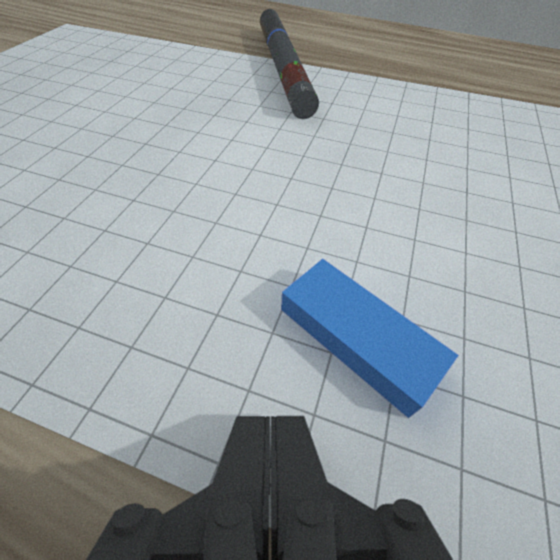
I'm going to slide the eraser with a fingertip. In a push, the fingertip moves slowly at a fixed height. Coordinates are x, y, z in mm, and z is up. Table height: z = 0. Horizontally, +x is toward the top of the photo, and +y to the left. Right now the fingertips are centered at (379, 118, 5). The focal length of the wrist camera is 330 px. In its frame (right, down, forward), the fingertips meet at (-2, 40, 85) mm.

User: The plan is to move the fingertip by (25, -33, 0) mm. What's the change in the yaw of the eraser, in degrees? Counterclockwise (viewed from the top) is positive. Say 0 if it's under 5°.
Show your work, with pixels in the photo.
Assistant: The push goes from (270, 435) to (379, 346).
In the photo, it goes mostly right.
The center of mass is at (361, 330).
The push's line passes below the center of mass.
Pushing right, below the center of mass, turns it counterclockwise.
Answer: 34
